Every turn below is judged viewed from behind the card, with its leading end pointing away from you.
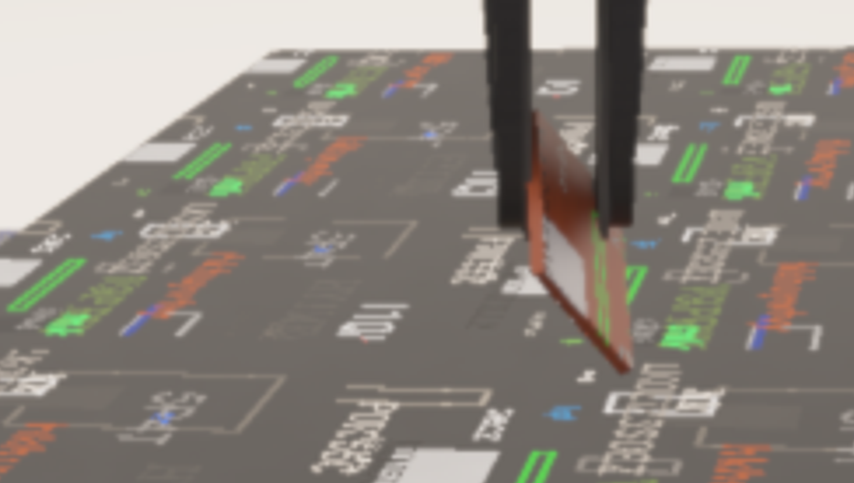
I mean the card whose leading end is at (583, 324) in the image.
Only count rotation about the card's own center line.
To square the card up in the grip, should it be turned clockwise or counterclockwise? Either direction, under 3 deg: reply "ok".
Counterclockwise
